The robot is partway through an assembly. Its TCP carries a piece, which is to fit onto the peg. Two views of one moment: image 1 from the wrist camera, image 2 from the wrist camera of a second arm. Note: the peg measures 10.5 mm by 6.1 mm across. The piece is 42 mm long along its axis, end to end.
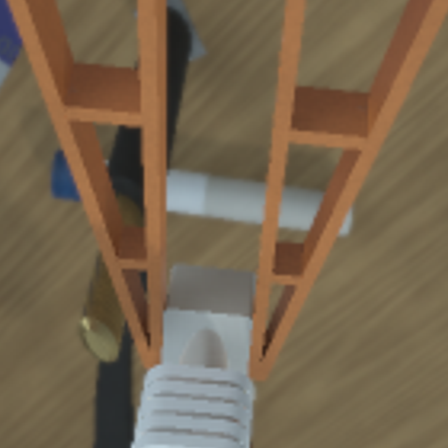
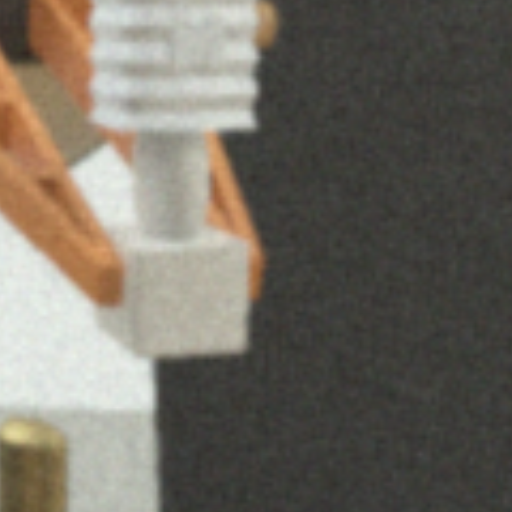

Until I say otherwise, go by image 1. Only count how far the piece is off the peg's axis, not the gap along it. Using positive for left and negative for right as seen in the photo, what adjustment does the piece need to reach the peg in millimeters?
+19 mm

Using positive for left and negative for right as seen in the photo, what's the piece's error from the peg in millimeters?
-19 mm

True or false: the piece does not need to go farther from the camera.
False

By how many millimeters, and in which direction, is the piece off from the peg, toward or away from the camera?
16 mm toward the camera

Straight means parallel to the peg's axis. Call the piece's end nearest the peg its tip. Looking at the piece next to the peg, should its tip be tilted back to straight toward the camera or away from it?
Its tip should be tilted back away from the camera.

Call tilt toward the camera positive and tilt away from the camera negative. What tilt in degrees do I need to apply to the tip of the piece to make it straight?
-3°

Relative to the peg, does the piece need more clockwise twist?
No.
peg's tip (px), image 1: (97, 345)
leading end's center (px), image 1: (211, 312)
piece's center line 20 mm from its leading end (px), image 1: (201, 388)
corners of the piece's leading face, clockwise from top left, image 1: (172, 262), (257, 270), (248, 358), (169, 350)
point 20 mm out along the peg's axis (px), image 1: (81, 414)
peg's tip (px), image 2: (31, 422)
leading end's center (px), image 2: (167, 337)
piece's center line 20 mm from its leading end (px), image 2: (169, 172)
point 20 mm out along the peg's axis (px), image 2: (29, 241)
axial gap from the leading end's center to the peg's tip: 6 mm
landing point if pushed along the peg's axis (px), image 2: (165, 386)
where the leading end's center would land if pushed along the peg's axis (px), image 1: (213, 292)

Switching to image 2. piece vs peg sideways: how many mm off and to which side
16 mm, right

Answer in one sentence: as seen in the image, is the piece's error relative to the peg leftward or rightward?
Its error is rightward.
